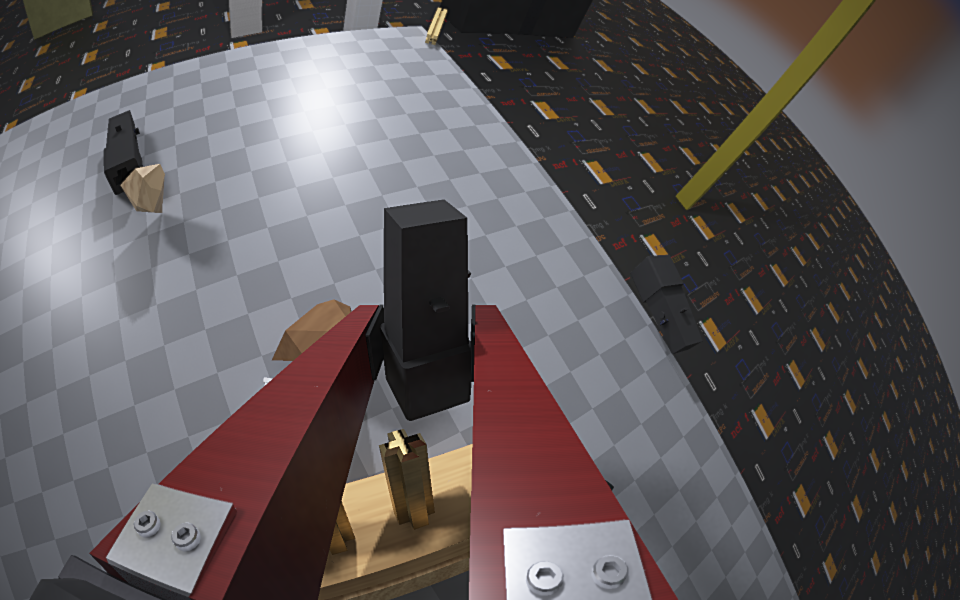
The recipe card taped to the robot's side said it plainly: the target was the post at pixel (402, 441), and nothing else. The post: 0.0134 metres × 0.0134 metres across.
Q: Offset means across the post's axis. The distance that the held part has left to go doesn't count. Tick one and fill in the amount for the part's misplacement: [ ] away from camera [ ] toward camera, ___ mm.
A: Away from camera, 19.3 mm
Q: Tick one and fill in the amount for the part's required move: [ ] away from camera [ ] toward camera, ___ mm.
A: Toward camera, 19.3 mm
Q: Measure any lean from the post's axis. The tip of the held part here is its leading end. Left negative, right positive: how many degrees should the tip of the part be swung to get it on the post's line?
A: 2°
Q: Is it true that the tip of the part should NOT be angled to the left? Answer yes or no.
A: yes
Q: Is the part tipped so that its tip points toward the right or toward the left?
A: Its tip points toward the left.
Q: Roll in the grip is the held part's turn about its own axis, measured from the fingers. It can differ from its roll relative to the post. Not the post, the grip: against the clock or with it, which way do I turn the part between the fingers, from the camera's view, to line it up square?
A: with
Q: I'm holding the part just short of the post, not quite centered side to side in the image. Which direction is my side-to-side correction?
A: Leftward.
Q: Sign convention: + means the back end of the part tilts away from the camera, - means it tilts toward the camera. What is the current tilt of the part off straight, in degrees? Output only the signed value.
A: -9
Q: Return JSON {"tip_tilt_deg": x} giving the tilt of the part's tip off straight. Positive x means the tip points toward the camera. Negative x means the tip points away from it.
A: {"tip_tilt_deg": -9}
